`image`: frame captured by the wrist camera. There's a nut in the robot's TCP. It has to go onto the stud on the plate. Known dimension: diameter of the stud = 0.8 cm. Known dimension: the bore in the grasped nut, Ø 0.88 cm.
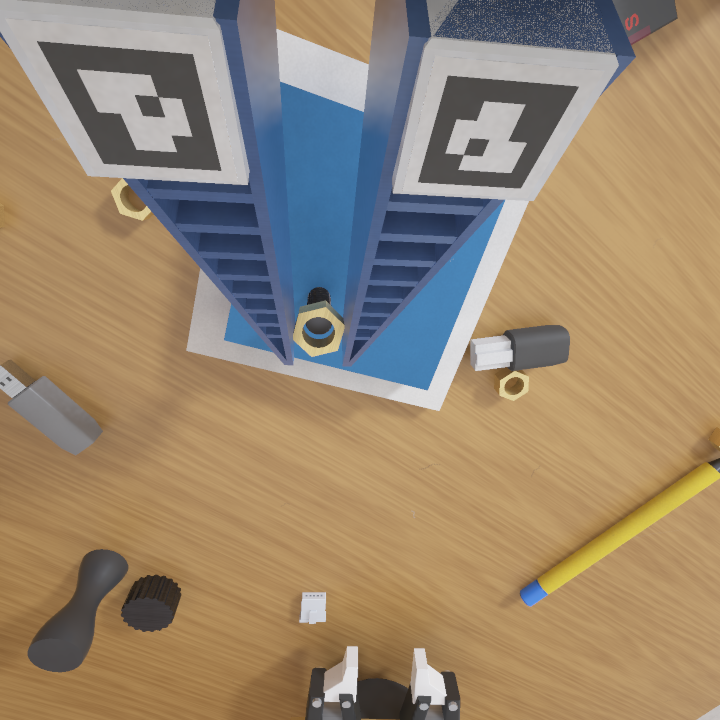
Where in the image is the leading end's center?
(318, 324)

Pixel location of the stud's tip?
(318, 322)

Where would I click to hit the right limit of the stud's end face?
(332, 322)

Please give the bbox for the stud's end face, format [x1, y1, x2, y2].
[305, 309, 332, 334]

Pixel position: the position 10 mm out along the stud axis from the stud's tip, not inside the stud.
(318, 334)

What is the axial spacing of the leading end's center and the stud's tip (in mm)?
1.9 mm

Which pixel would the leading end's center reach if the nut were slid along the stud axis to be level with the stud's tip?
(318, 322)

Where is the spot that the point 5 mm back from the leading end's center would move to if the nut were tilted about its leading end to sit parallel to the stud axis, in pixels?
(318, 330)

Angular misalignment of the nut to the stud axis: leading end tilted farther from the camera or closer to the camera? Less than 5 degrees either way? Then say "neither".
neither
